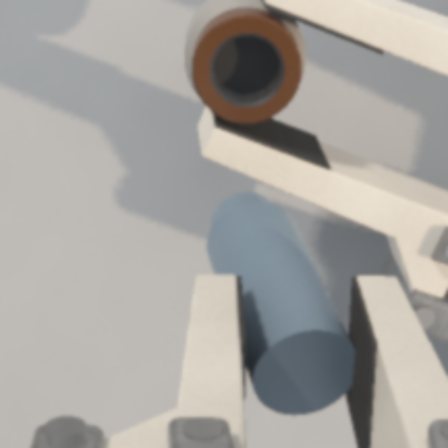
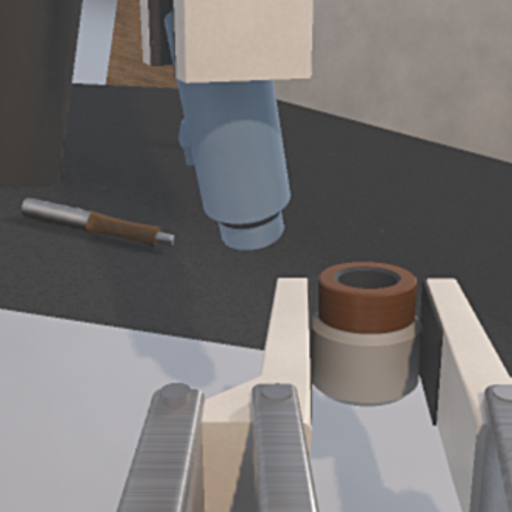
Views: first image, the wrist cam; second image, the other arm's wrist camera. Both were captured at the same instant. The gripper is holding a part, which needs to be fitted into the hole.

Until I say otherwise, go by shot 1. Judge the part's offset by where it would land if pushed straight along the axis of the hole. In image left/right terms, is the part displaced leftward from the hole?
Yes
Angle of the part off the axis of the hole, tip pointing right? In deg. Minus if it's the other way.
-9
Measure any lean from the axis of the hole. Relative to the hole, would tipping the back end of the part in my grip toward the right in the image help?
No
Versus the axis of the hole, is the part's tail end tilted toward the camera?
no
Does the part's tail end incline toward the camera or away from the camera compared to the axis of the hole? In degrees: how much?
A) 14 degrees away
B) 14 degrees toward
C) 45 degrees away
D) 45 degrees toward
A
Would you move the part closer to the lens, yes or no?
Yes
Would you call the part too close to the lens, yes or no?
No
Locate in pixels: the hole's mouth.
(247, 70)
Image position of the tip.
(243, 219)
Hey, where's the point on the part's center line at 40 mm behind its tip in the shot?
(301, 362)
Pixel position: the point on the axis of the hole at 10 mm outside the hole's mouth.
(249, 83)
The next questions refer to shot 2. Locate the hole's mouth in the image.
(367, 277)
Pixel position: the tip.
(253, 233)
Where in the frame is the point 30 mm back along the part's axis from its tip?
(226, 85)
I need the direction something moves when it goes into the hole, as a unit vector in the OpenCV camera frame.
[-0.01, 0.95, 0.30]
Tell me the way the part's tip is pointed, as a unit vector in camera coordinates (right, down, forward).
[0.12, 0.84, 0.53]
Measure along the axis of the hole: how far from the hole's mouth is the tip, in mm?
12 mm
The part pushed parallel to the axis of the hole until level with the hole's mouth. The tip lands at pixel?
(253, 290)
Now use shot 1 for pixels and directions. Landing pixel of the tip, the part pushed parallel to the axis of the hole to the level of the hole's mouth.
(241, 198)
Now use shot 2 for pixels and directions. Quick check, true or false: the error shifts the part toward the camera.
True
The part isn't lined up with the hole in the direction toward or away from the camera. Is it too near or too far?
Too near
